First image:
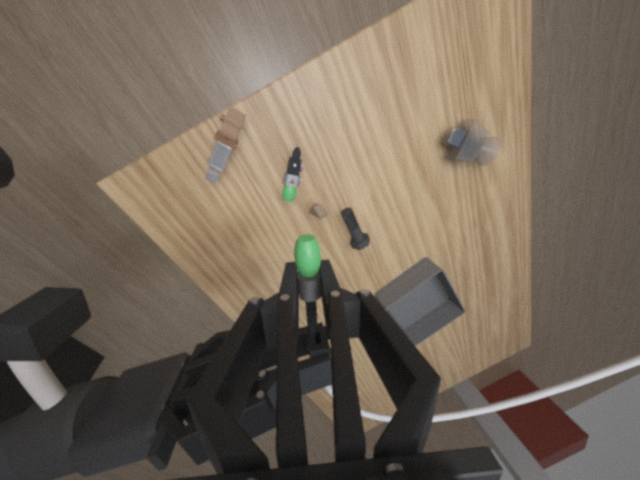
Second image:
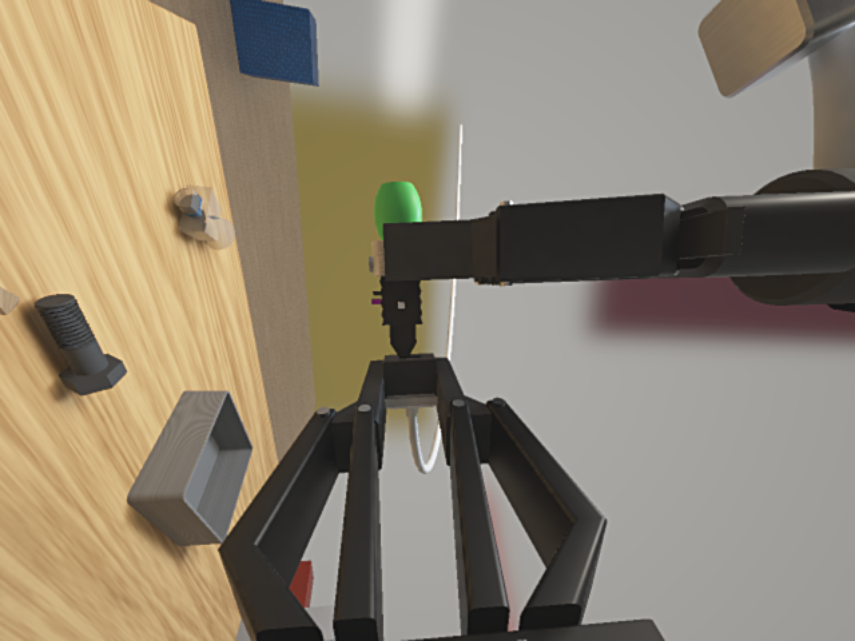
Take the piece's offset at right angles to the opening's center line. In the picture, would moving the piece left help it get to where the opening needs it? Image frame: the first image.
No
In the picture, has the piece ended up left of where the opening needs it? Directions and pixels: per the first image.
Yes
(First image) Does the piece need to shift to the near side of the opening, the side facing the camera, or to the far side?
near
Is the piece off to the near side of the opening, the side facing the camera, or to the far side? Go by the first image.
far
